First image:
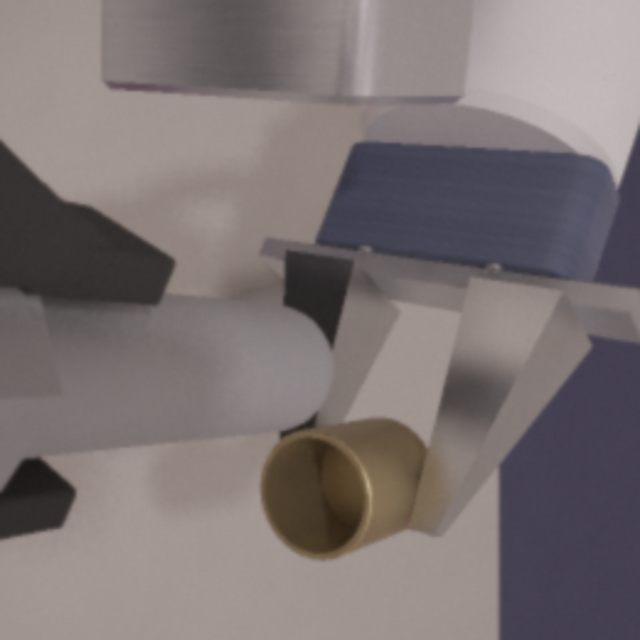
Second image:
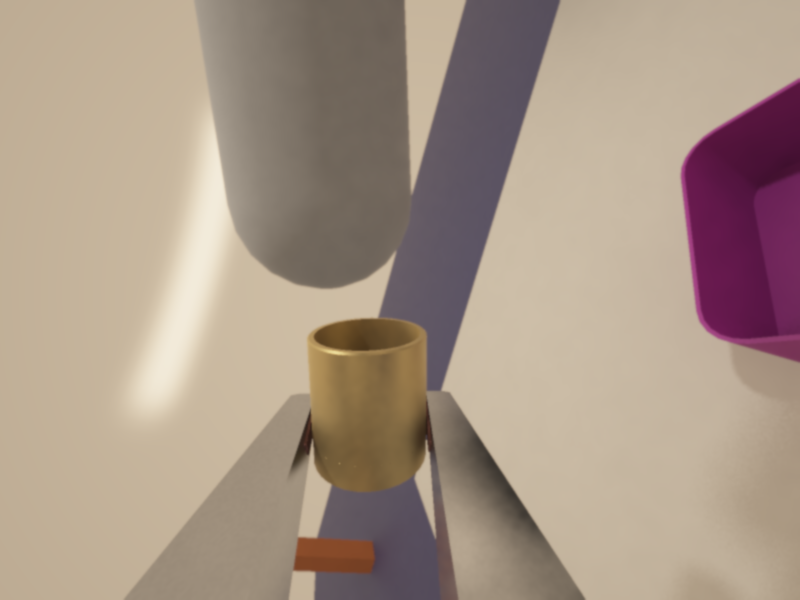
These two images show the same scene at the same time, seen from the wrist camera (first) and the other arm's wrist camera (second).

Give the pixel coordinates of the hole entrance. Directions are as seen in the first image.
[312, 495]
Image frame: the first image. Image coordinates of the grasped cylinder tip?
[300, 368]
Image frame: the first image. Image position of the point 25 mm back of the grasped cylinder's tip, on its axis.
[230, 368]
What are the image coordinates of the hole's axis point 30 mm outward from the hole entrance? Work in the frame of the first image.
[230, 519]
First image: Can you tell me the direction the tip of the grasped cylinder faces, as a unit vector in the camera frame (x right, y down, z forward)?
[0.59, 0.00, 0.81]
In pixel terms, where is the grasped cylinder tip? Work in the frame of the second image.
[332, 285]
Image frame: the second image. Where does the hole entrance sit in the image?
[367, 332]
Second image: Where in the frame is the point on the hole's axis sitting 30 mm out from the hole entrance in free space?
[364, 207]
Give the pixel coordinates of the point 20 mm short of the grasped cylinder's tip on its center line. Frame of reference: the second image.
[318, 138]
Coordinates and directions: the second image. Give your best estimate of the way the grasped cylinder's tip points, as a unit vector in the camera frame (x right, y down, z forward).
[0.04, 0.97, 0.24]
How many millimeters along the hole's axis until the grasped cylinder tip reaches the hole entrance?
16.7 mm
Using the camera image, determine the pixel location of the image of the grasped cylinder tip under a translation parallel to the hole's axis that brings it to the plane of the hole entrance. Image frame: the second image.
[336, 390]
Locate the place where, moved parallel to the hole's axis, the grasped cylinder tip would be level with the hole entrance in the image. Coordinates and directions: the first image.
[343, 364]
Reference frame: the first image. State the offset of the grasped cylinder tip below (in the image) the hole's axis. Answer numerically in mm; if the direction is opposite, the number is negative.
-26.6
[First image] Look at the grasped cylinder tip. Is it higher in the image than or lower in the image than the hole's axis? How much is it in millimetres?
26.6 mm higher
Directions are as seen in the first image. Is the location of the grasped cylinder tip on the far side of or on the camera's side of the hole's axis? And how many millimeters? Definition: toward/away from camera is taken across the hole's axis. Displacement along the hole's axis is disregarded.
14.5 mm to the camera's side
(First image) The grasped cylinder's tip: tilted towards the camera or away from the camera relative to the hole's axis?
away
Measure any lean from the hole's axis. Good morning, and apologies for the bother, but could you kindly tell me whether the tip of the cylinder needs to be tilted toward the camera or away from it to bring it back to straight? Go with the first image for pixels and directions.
Toward
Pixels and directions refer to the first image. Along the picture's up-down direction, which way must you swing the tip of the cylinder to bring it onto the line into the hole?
Upward
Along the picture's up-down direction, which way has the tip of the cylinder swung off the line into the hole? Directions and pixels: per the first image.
Downward
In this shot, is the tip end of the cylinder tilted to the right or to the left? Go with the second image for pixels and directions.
It's tilted to the right.
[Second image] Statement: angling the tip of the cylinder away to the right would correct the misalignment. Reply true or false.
false
